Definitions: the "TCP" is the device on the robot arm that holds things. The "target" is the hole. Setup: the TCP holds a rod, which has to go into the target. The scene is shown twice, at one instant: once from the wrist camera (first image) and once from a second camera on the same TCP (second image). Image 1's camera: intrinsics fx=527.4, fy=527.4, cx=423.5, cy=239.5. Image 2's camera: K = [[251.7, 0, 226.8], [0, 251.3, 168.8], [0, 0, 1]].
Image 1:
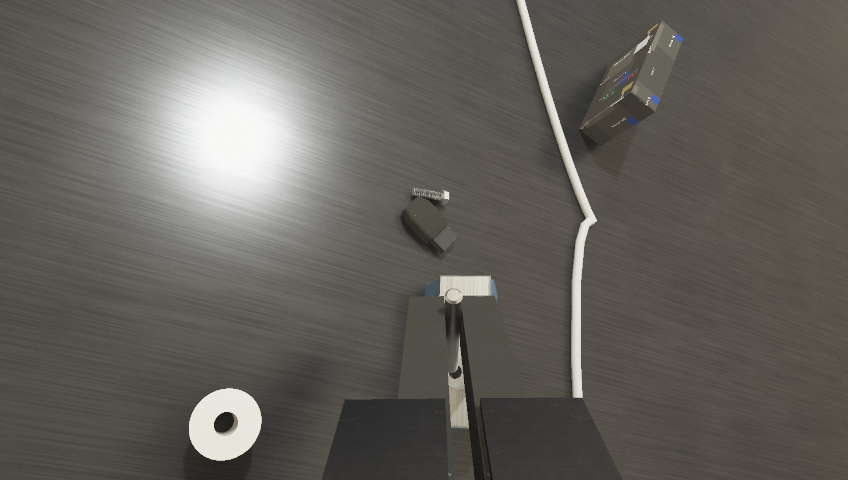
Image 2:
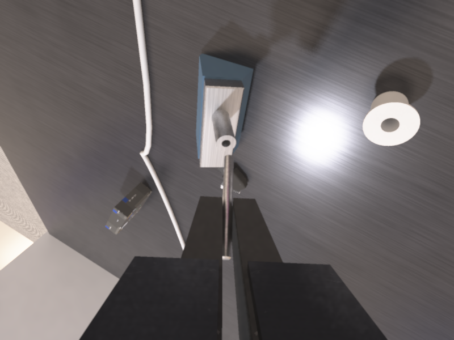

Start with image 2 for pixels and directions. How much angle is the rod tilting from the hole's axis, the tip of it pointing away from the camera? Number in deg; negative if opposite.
-14

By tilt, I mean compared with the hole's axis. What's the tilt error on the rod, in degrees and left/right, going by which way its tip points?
12° right

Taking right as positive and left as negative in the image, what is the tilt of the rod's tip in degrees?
12°
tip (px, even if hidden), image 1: (450, 367)
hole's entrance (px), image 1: (454, 371)
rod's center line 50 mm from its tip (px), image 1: (453, 307)
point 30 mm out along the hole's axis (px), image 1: (444, 364)
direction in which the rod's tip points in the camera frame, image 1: [0.03, 0.58, 0.82]
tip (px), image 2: (229, 156)
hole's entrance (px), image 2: (226, 143)
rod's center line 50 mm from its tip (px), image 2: (225, 242)
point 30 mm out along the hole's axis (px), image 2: (233, 178)
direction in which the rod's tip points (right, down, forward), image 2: [0.03, -0.87, 0.49]
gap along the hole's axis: 11.0 mm
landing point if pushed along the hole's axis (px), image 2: (226, 144)
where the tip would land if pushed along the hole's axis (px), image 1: (454, 369)

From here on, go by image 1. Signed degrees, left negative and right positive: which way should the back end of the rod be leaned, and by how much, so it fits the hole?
-8°

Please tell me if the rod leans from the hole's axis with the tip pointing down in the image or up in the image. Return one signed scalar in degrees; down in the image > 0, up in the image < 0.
16

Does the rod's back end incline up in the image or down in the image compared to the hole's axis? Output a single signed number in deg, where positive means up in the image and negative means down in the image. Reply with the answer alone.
16
